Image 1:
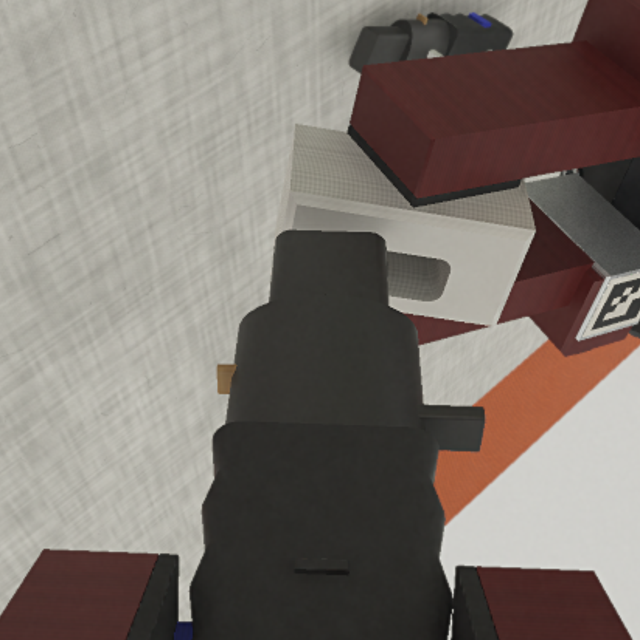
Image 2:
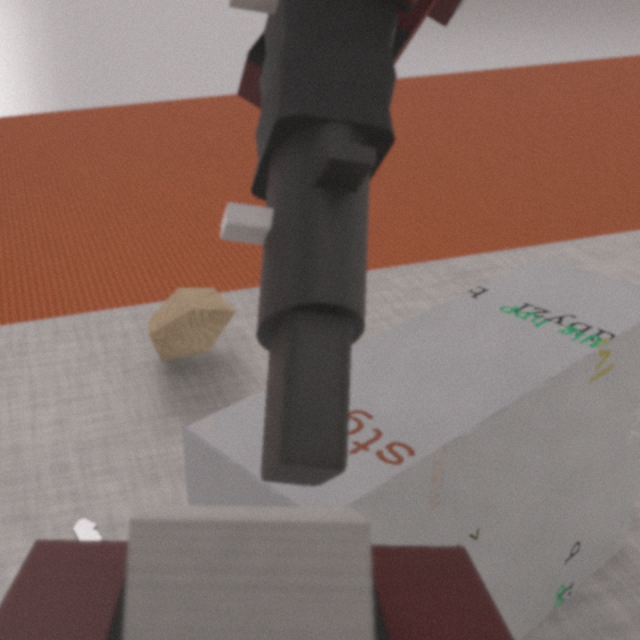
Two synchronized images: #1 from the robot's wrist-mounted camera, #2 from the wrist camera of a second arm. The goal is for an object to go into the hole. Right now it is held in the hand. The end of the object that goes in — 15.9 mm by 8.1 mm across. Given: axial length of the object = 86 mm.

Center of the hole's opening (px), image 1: [394, 274]
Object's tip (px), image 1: [330, 252]
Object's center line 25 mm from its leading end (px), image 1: [326, 367]
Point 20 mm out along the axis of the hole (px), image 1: [399, 365]
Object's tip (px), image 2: [301, 476]
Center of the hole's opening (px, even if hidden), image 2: [234, 524]
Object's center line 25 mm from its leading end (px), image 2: [311, 286]
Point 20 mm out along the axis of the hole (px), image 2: [237, 345]
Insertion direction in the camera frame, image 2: [-0.02, 0.95, -0.32]
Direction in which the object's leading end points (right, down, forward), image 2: [-0.08, 0.94, -0.33]
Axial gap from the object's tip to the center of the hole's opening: 6.9 mm
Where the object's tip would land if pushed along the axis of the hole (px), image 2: [301, 533]
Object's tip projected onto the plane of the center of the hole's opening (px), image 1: [330, 224]
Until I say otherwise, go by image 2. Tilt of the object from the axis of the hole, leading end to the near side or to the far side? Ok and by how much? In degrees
Near side, 1°
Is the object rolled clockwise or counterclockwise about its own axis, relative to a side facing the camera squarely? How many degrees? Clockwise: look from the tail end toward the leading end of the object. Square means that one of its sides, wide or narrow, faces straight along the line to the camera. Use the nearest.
Counterclockwise, 12°
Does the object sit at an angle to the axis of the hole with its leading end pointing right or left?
Left
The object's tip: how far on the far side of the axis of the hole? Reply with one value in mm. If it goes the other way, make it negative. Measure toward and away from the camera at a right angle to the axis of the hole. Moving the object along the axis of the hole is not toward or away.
+11.8
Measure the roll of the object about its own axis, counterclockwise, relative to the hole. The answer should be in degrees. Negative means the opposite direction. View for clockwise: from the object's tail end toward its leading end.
+9
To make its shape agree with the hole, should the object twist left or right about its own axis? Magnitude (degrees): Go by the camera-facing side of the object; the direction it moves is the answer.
Left, 9°
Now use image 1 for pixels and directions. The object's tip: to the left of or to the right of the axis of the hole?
Left
